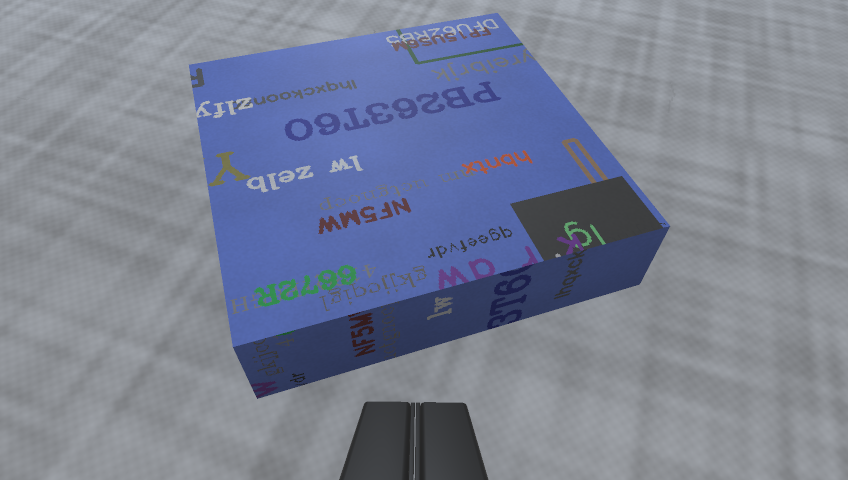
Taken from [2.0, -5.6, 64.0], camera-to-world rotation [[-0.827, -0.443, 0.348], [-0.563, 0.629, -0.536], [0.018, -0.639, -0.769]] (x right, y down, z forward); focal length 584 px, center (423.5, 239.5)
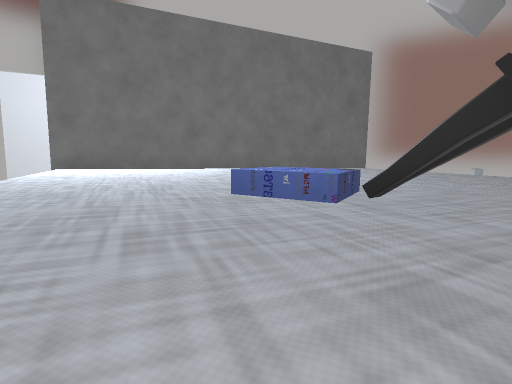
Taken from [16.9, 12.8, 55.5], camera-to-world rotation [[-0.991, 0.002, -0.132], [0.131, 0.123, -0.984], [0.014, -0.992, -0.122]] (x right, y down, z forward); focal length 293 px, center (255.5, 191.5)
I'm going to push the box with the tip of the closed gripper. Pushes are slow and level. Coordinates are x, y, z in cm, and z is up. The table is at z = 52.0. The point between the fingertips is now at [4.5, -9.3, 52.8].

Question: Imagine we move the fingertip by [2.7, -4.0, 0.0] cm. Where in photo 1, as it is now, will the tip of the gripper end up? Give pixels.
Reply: [417, 239]

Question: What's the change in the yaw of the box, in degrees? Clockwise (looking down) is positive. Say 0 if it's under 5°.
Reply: 0
